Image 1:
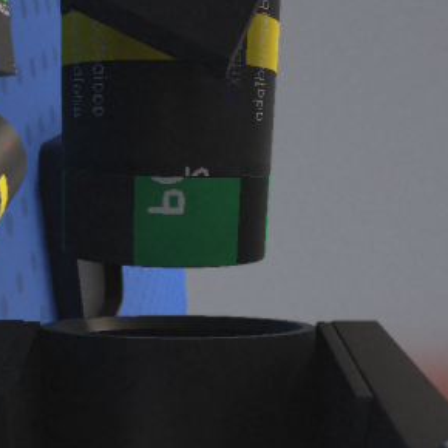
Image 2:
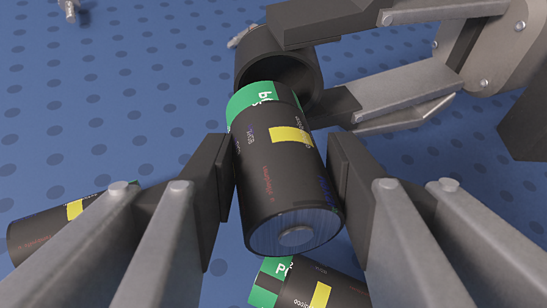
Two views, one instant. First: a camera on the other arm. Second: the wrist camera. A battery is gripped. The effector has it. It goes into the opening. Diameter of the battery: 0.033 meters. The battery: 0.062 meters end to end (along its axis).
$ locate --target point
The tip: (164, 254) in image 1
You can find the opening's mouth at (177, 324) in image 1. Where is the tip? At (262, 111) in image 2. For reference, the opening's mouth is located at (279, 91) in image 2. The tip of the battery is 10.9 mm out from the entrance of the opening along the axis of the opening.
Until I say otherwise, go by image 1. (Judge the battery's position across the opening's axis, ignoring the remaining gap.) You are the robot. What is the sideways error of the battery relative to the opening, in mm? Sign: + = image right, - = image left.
-2.2 mm

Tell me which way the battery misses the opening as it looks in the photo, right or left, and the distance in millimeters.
Left, 2.2 millimeters

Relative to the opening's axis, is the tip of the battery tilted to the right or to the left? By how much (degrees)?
1° left

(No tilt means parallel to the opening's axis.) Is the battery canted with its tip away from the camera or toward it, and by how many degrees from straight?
Tip away from the camera, 8°

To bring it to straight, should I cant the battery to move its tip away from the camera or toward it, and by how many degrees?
Tip toward the camera, 8°

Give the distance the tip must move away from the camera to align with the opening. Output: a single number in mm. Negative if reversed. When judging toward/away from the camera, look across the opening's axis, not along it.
-8.0
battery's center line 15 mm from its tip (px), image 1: (166, 159)
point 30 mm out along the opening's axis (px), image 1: (178, 126)
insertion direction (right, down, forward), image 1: [0.00, 0.99, 0.12]
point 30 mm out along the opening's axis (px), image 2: (284, 138)
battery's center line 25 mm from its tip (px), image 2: (273, 152)
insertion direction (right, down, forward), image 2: [-0.07, -0.76, 0.65]
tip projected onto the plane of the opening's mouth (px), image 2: (261, 95)
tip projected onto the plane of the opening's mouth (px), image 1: (164, 320)

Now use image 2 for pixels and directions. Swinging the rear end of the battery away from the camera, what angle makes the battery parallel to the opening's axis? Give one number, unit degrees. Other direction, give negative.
1

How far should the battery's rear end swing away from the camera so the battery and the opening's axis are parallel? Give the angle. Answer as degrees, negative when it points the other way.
1
